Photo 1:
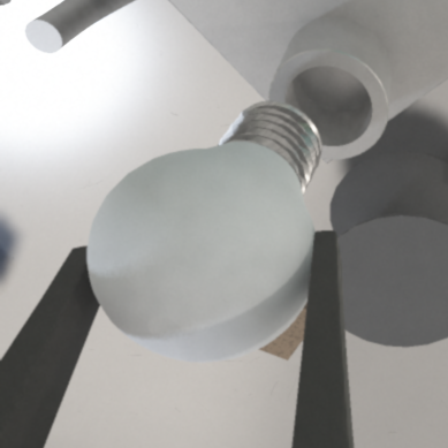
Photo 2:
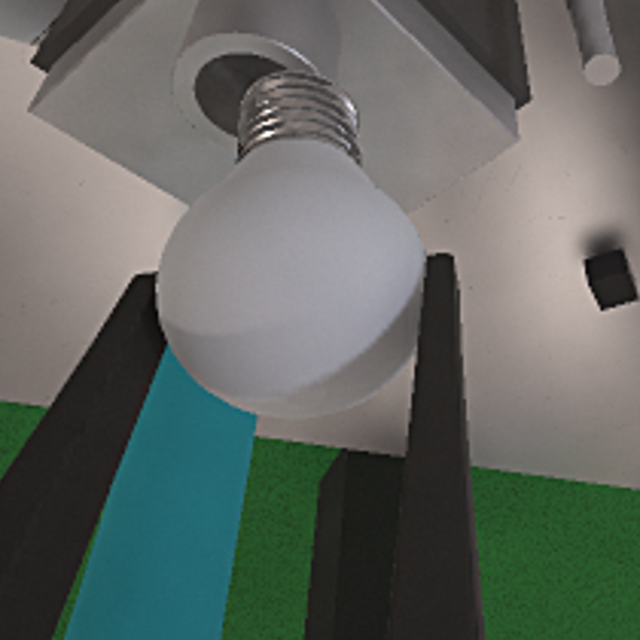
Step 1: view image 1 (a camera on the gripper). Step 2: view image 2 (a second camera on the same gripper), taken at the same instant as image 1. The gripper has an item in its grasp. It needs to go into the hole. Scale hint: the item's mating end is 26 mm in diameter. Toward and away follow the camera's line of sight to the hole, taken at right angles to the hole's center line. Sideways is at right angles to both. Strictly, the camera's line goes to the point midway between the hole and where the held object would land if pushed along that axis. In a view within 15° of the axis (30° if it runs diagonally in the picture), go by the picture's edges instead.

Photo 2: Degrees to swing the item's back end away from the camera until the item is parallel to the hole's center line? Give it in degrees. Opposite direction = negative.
3.3

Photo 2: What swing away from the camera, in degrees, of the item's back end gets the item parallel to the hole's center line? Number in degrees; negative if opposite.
3.3

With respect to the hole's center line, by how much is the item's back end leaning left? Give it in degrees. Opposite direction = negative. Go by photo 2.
-5.8

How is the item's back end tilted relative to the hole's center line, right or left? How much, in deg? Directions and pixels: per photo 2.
right, 5.8 degrees

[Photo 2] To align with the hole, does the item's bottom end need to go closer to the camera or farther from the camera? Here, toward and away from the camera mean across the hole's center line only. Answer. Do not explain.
farther
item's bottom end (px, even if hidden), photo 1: [280, 139]
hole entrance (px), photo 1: [329, 107]
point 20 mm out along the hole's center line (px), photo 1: [321, 137]
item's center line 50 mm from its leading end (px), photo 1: [218, 241]
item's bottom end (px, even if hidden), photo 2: [300, 115]
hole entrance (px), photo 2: [254, 100]
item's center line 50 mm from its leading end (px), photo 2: [303, 269]
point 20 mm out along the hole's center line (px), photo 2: [241, 152]
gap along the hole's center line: 13 mm
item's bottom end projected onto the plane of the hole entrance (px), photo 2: [306, 83]
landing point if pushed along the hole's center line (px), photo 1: [287, 120]

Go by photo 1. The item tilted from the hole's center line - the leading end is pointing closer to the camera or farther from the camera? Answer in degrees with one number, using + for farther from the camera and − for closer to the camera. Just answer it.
-3.1
